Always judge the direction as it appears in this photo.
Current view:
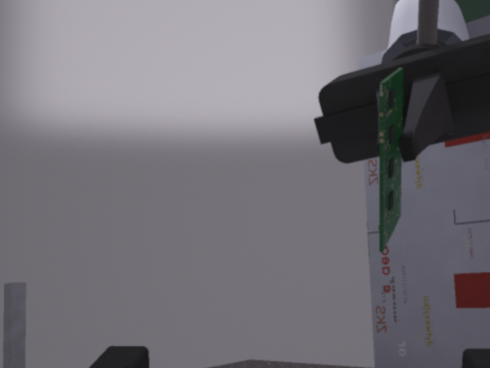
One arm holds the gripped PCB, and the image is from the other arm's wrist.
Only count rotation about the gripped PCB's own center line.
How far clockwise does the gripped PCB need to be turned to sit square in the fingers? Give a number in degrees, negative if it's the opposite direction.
-15
